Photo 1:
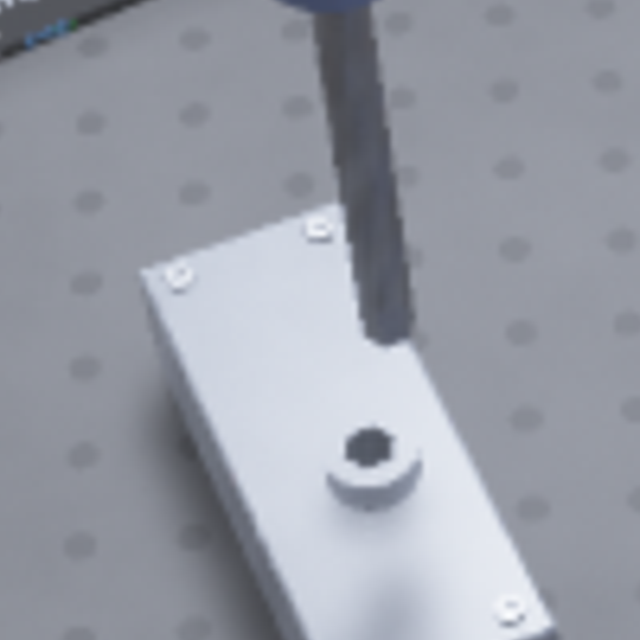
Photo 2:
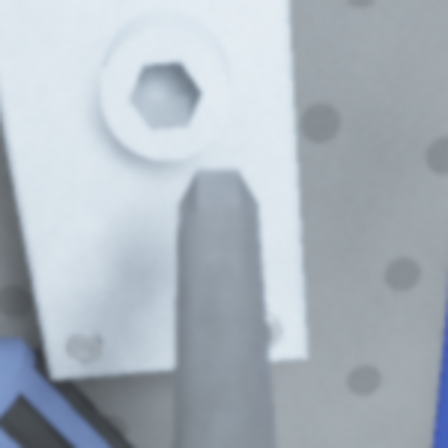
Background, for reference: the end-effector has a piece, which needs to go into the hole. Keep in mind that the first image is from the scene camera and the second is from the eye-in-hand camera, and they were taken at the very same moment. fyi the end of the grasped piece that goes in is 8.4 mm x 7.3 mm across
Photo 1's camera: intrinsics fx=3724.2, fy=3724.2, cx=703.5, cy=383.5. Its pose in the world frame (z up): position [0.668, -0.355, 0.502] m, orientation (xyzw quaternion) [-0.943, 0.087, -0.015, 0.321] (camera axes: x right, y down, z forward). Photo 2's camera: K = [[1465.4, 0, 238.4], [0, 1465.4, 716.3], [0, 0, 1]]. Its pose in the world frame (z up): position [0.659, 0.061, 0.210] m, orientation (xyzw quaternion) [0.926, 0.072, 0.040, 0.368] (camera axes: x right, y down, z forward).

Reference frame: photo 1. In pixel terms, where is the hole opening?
(369, 447)

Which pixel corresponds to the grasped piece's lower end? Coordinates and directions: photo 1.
(389, 329)

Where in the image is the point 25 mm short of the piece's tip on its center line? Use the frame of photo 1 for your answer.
(373, 222)

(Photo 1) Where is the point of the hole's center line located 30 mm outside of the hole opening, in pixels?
(350, 328)

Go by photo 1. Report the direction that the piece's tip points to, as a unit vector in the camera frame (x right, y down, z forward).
[0.03, 0.61, 0.79]

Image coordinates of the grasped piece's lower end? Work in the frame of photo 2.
(218, 201)

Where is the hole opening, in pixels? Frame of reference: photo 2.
(165, 96)

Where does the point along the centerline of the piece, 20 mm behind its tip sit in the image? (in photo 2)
(220, 294)

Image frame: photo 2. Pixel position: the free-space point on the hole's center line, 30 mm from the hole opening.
(161, 209)

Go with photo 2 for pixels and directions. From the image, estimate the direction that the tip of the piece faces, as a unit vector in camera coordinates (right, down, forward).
[-0.02, -0.69, 0.73]

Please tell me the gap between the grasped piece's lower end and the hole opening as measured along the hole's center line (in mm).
27.5

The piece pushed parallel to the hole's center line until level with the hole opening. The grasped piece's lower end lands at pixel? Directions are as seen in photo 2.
(215, 99)

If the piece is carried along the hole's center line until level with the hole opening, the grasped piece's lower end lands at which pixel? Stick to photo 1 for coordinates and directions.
(405, 438)

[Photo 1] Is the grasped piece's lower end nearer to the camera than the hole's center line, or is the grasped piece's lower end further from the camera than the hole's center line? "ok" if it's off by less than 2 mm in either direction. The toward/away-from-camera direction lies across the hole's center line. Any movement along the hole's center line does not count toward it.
ok
